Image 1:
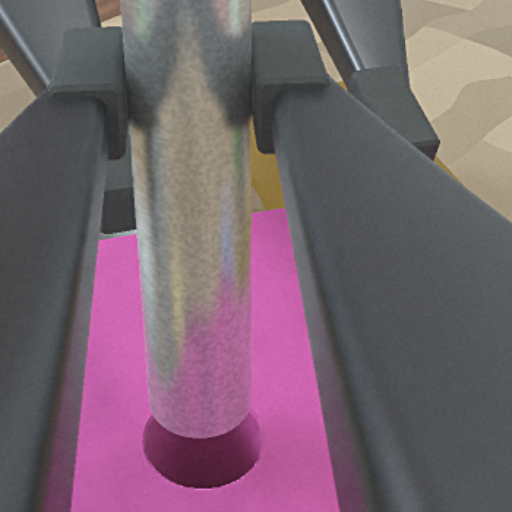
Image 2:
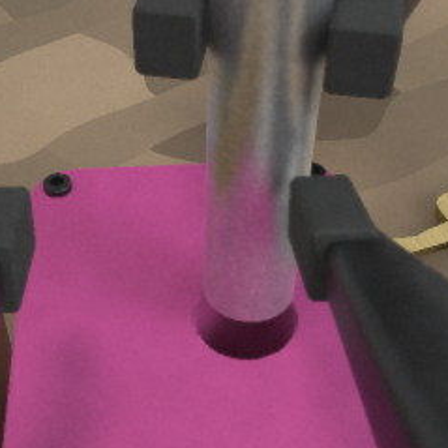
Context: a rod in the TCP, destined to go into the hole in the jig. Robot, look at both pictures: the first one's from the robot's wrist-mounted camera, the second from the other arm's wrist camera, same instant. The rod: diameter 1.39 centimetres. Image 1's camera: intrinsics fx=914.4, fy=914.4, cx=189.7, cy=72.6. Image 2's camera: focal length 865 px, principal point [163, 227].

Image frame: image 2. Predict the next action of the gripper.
It's lined up and straight, so push it straight in.
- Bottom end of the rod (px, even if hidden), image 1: [200, 402]
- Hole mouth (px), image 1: [203, 437]
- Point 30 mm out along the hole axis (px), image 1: [197, 261]
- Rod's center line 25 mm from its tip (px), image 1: [195, 252]
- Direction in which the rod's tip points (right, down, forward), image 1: [0.03, 0.89, 0.45]
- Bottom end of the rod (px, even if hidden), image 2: [248, 290]
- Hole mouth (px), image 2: [244, 316]
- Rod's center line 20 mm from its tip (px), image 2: [255, 195]
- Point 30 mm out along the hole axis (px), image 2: [254, 177]
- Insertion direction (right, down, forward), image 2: [0.02, 0.70, 0.72]
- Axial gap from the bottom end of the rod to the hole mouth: 0.0066 m
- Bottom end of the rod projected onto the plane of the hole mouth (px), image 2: [246, 316]
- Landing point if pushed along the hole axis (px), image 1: [201, 437]
